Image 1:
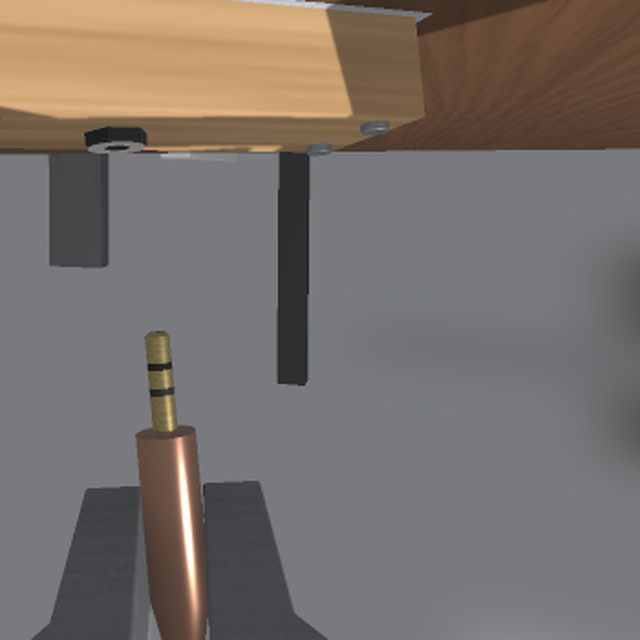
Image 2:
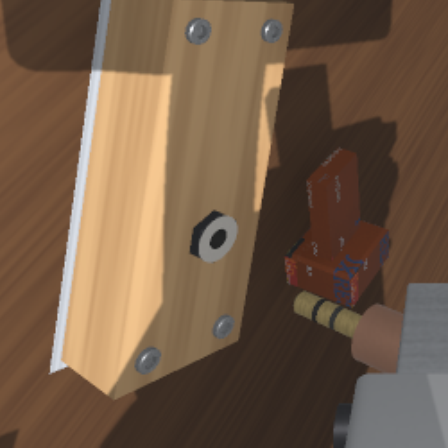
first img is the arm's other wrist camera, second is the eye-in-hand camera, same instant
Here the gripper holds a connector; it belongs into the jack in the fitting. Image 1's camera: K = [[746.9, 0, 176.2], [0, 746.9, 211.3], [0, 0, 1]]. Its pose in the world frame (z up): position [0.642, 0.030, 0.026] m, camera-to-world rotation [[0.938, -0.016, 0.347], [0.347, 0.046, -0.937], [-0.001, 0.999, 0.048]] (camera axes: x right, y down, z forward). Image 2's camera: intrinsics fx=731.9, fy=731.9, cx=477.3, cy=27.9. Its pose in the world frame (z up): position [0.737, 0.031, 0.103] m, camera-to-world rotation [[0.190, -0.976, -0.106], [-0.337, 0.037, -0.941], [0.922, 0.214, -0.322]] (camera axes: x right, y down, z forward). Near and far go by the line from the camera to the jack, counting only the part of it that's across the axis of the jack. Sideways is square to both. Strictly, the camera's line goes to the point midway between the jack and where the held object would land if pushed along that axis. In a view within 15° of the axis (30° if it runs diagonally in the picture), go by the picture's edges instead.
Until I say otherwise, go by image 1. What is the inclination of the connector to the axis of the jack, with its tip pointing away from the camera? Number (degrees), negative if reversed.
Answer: -3

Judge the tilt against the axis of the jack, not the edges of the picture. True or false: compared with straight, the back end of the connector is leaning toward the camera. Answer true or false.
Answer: false

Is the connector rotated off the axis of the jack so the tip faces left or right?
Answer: Left

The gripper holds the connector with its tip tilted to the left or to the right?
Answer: The tip is tilted to the left.

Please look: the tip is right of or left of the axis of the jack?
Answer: Right

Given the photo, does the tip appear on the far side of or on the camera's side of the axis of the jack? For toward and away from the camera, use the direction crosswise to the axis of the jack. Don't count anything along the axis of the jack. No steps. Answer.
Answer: Camera's side
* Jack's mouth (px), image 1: (116, 147)
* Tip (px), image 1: (156, 332)
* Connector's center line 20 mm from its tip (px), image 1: (169, 475)
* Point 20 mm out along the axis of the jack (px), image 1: (123, 277)
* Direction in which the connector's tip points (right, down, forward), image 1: [-0.09, -0.99, 0.06]
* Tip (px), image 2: (298, 301)
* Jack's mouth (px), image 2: (218, 239)
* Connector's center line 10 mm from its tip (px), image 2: (347, 322)
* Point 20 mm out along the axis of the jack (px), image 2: (295, 279)
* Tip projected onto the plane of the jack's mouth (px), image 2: (183, 239)
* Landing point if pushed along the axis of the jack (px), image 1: (146, 136)

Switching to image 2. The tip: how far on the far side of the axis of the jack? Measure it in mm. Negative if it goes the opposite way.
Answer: -8

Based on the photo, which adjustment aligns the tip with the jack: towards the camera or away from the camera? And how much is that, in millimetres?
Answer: 8 mm away
